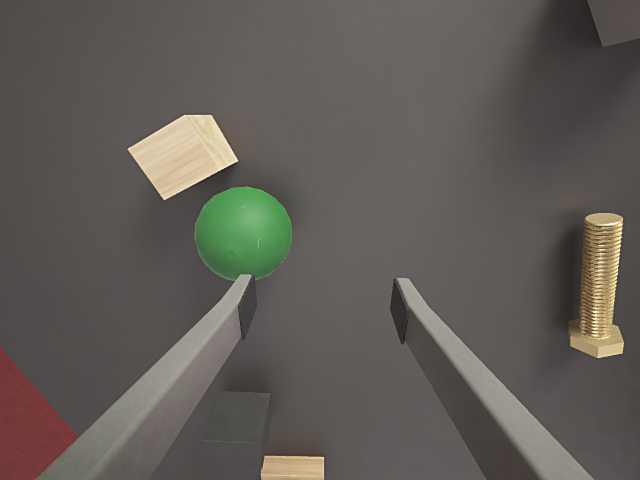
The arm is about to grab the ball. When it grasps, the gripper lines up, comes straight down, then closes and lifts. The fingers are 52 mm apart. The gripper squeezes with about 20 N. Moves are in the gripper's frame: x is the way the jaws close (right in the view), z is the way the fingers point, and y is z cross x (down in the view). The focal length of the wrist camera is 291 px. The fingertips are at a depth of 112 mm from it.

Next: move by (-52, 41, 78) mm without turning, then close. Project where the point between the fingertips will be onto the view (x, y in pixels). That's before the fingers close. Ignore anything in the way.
(249, 277)

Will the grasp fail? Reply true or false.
true

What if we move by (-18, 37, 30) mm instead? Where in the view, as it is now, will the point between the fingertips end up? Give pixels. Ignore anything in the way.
(289, 319)

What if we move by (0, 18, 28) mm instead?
(323, 291)
